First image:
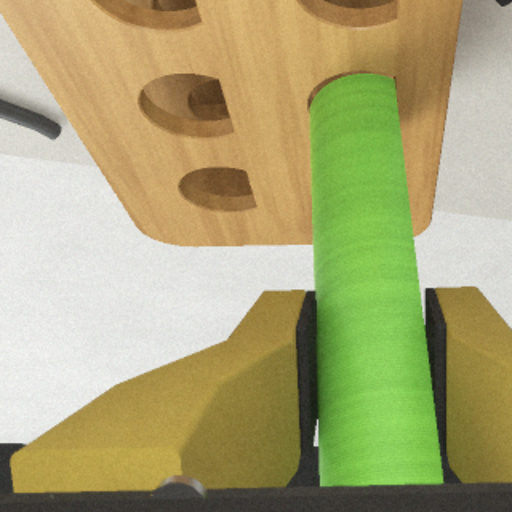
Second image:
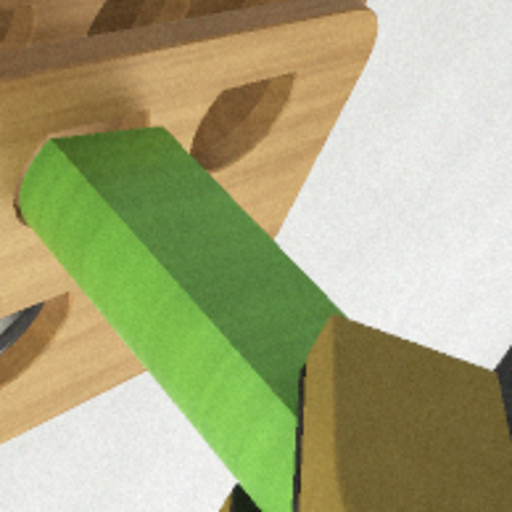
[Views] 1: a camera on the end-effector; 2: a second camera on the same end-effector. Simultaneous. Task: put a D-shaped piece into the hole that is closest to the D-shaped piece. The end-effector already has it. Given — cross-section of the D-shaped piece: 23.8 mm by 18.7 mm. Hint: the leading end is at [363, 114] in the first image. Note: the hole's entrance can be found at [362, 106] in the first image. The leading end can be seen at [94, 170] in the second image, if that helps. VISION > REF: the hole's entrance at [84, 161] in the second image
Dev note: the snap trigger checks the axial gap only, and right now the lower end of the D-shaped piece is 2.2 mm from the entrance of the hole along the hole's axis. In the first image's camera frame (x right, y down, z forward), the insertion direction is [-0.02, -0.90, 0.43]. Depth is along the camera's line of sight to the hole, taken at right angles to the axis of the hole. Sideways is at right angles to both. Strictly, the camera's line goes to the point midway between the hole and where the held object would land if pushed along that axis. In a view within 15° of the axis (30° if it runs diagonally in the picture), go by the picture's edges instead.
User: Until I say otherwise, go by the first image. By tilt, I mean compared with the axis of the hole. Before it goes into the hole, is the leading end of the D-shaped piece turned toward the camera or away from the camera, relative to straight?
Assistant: away
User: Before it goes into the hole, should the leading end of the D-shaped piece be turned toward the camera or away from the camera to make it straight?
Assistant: toward
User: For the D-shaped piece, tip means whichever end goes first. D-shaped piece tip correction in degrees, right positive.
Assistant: 3
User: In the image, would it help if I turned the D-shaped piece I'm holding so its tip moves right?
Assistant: Yes
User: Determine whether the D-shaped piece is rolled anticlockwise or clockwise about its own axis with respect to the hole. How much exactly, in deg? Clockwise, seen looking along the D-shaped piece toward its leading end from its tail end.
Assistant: 0 degrees
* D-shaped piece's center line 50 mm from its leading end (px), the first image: [380, 310]
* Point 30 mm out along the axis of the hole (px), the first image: [364, 226]
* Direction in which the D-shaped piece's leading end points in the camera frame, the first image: [-0.07, -0.82, 0.57]
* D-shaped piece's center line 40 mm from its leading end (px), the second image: [262, 358]
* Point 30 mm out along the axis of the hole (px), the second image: [226, 296]
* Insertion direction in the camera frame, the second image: [-0.72, -0.59, 0.36]
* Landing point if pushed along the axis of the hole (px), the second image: [84, 160]
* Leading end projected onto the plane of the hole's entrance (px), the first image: [363, 106]
